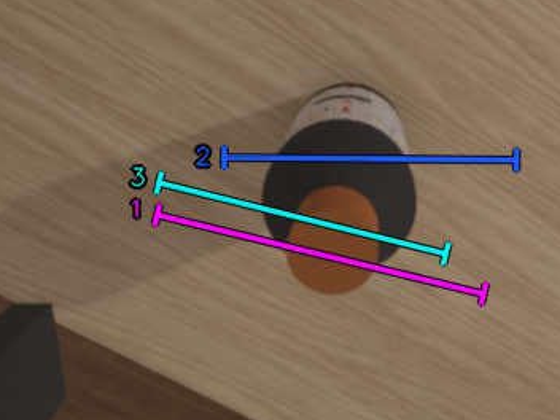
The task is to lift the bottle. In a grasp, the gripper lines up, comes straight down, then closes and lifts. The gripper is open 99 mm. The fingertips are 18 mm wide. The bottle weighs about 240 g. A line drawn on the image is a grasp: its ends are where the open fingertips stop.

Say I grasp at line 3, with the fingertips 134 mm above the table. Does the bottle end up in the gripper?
Yes.
